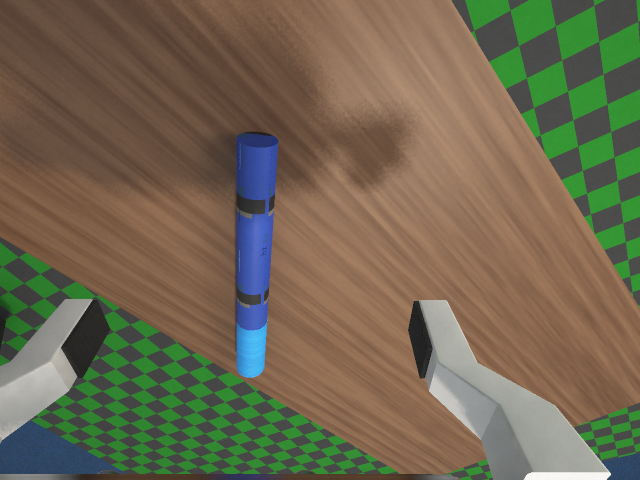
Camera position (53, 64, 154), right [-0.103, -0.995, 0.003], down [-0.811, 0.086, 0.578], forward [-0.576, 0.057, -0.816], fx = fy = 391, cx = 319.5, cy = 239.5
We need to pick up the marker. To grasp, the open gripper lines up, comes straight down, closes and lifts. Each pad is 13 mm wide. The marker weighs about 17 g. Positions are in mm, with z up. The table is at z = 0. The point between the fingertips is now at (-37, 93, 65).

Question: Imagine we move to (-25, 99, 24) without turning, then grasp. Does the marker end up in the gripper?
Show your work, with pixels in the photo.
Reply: Open fingertips: (123, 216) and (374, 217)
Their height above the table: 24 mm
Way in: clear.
Between the pads: nothing. They close 8 mm short of it.
Answer: No

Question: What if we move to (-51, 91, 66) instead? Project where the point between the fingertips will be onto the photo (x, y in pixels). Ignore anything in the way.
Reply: (271, 345)

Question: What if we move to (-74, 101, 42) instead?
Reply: (261, 338)
